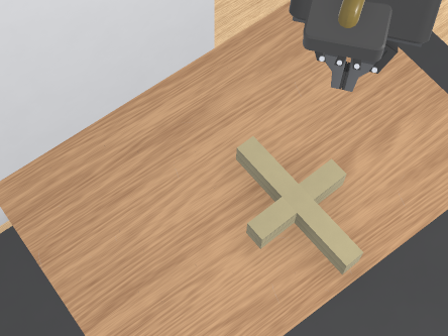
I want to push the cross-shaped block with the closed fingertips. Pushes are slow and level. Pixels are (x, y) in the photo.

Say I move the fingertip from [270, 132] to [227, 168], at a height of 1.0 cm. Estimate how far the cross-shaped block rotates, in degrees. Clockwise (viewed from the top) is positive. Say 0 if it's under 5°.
-28
